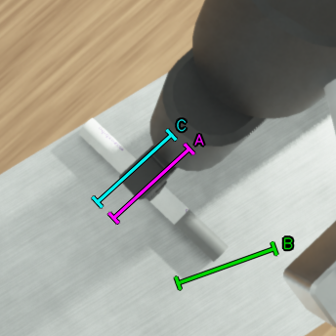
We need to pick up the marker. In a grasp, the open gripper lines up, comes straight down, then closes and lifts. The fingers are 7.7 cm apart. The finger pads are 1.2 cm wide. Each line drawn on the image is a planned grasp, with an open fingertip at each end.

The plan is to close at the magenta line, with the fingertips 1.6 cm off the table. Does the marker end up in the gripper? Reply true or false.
false
